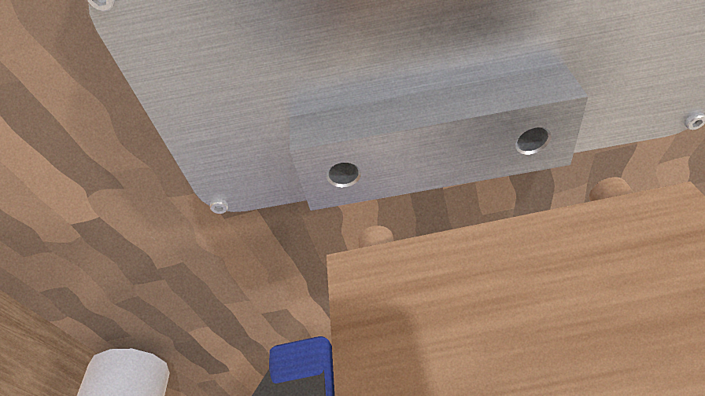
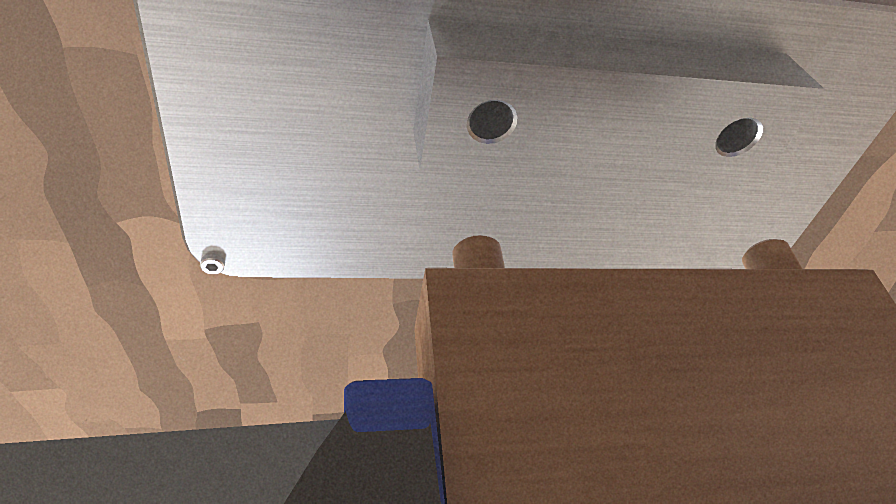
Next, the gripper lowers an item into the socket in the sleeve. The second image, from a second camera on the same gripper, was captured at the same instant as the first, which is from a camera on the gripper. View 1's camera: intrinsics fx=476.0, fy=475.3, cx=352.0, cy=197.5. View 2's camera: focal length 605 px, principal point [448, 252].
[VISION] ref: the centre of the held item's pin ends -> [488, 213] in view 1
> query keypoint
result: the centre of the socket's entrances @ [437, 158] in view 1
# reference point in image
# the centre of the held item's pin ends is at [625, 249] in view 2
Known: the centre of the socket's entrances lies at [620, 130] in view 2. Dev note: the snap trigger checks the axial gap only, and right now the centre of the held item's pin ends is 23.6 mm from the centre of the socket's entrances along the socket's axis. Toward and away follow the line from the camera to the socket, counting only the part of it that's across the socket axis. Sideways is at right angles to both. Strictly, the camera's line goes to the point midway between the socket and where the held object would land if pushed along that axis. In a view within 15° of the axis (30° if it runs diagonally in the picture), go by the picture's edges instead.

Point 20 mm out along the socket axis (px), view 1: [457, 221]
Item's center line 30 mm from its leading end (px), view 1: [548, 345]
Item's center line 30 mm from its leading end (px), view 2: [695, 443]
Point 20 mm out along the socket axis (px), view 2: [664, 205]
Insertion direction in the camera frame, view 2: [-0.13, -0.71, 0.70]
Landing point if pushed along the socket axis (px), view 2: [581, 156]
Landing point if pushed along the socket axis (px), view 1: [459, 136]

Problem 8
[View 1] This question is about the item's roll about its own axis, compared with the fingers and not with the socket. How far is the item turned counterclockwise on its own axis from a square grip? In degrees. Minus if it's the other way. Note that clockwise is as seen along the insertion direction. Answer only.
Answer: -2

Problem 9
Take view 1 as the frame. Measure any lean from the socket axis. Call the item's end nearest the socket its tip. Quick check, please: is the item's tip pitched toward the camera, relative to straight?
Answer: No

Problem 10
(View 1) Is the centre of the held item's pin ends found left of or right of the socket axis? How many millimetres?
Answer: Right, 7 mm

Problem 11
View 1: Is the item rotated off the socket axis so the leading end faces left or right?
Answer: Left

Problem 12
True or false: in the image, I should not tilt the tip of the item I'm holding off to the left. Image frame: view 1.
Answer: True

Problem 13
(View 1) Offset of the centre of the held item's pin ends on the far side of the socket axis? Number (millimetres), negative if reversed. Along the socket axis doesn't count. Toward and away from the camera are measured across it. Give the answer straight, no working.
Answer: -4

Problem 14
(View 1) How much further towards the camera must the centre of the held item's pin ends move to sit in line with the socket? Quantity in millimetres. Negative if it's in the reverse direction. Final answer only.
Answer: -4

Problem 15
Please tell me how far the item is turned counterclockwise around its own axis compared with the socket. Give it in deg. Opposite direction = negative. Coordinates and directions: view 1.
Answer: 2

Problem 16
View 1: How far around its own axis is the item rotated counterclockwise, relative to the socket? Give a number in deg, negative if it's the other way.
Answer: 2
